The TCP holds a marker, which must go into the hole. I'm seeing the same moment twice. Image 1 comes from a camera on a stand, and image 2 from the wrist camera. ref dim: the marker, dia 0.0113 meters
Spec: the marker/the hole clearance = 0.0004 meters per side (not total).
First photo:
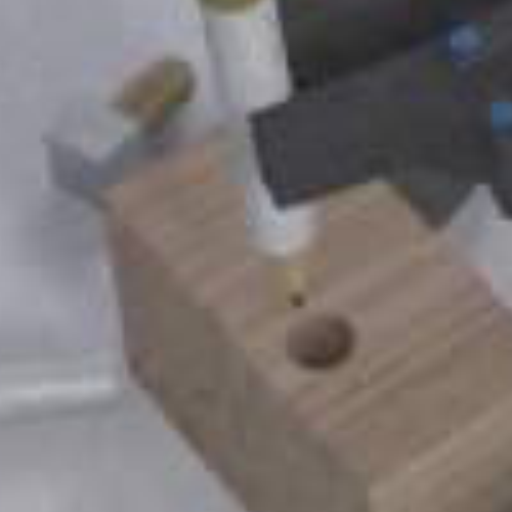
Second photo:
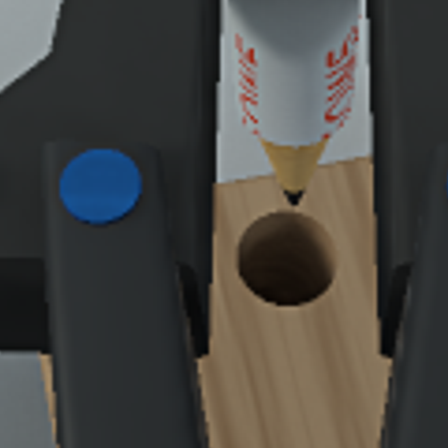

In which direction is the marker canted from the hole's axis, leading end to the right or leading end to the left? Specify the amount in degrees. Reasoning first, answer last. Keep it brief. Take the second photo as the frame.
Leading end at (294, 201)
30 mm back along its center line: (294, 57)
If it were straight, that would be at (324, 79)
The difference has a component of 34.5 px to the left
At about 11.02 px/mm, that's 34.5 / 11.02 = 3.1 mm
Its top leans asin(3.1 / 30) = 6° that way, so its leading end points to the right
So: 6° right
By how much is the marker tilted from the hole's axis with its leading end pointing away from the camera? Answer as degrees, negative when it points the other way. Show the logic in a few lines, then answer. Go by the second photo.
If it were straight, the marker would be seen about 22° from end-on
It's seen about 26° from end-on
Its top leans 26 - 22 = 4° further from the camera, so its leading end points nearer to the camera
So: -4
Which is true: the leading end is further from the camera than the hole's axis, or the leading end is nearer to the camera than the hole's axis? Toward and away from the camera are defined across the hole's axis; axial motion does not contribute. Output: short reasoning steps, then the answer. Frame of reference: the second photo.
The second photo: leading end at (294, 201), hole at (287, 258)
The first photo: leading end at (299, 306), hole at (320, 341)
Let g be the gap along the axis, d the offset away from the second photo's camera, and s the offset to the right in the second photo
s ≈ -0.8 mm
In the second photo it looks 6.3 mm out along the axis: 0.34 g + 0.94 d + 0.01 s = 6.3
In the first photo it looks 6.1 mm out along the axis: 0.63 g - 0.04 d + 0.77 s = 6.1
Solving: g = 10.8 mm, d = 2.8 mm
So: Further
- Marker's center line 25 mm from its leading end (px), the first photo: (281, 219)
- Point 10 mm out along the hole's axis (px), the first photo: (316, 302)
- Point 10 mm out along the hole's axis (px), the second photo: (294, 229)
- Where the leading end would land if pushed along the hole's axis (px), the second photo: (286, 234)
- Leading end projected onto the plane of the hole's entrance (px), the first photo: (304, 348)
